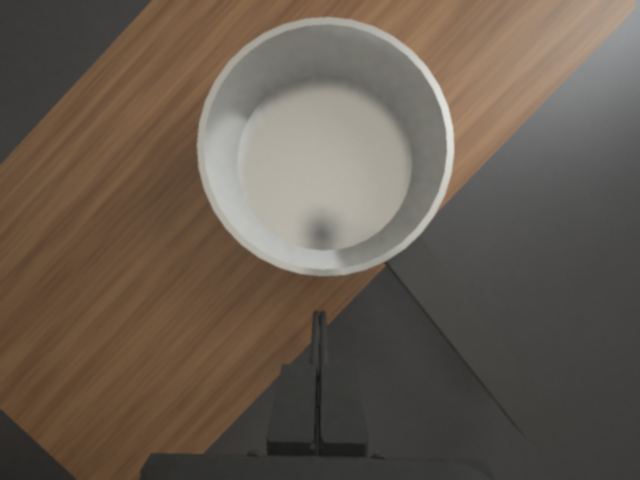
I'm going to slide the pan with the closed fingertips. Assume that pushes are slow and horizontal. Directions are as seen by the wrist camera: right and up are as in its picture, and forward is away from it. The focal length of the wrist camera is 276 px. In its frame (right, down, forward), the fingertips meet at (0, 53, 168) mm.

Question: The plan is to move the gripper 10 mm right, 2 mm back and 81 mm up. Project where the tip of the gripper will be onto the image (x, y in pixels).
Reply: (336, 193)

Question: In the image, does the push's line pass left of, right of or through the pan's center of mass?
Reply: Through it

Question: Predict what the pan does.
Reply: It slides along with almost no turn.

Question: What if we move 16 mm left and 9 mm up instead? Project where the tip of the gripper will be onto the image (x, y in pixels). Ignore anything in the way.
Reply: (293, 312)
